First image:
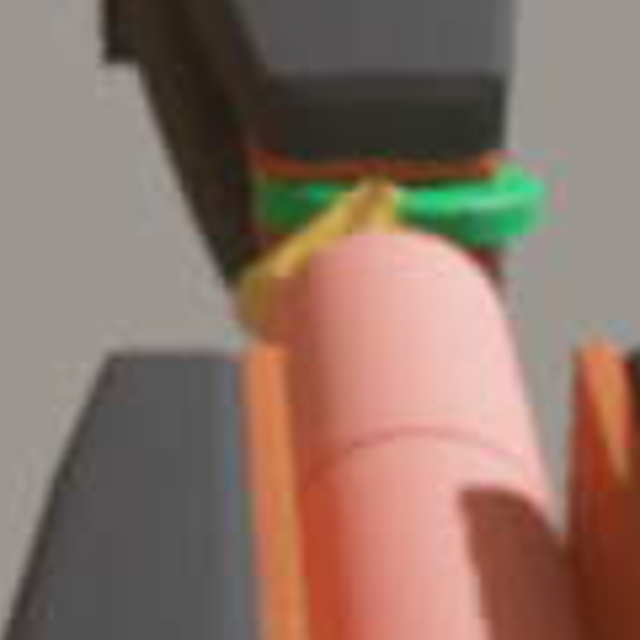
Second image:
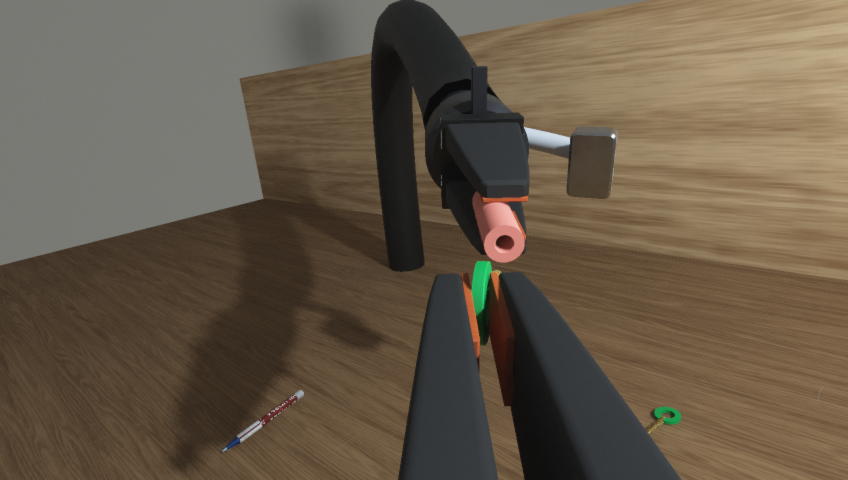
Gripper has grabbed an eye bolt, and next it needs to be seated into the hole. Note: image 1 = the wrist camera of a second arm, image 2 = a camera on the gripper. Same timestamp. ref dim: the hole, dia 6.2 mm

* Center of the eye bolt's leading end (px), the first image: (268, 306)
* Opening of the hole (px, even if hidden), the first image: (381, 342)
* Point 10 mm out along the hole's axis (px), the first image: (368, 266)
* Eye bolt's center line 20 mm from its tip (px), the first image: (341, 244)
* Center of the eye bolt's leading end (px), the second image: (496, 277)
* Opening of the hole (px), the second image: (504, 244)
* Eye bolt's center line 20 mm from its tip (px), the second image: (489, 288)
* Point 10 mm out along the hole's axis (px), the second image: (508, 256)
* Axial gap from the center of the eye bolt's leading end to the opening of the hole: 13.4 mm
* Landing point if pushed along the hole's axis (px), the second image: (491, 260)
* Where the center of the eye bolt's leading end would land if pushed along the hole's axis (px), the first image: (277, 409)
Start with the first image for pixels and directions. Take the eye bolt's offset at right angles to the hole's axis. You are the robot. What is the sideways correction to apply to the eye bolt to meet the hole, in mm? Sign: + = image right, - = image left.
+6.4 mm
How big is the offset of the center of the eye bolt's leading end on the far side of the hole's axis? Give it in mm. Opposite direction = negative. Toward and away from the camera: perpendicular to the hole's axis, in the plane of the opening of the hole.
+3.6
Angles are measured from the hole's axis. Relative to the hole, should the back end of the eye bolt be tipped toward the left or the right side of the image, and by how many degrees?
Toward the left side, 15 degrees
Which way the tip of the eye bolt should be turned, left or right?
It should be turned to the right.
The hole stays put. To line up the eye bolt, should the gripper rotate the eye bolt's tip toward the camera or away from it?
Rotate the tip 15° away from the camera.
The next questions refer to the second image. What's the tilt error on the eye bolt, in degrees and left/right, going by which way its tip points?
7° right
